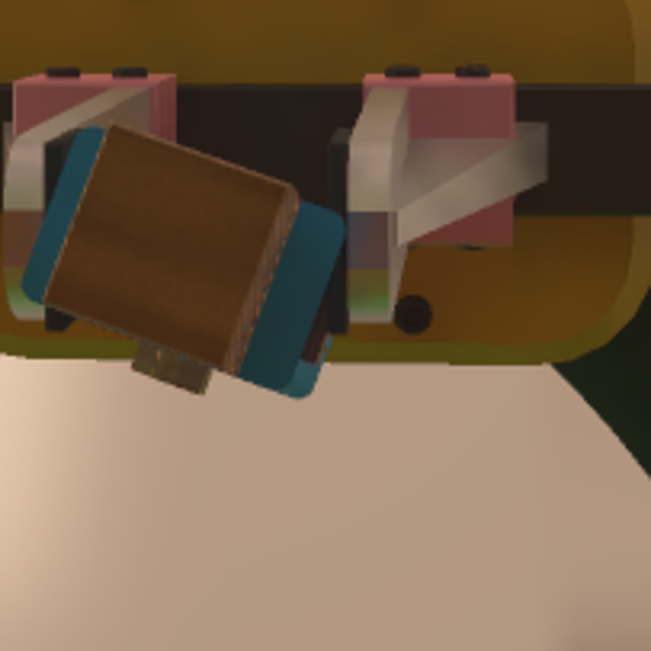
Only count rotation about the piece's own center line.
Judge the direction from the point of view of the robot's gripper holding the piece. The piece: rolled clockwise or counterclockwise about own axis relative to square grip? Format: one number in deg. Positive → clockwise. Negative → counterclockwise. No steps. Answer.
-20

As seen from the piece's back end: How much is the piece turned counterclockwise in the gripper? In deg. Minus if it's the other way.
+20

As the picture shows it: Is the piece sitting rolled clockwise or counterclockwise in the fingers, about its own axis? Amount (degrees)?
Clockwise, 20°

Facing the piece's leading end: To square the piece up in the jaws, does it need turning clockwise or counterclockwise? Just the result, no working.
Counterclockwise
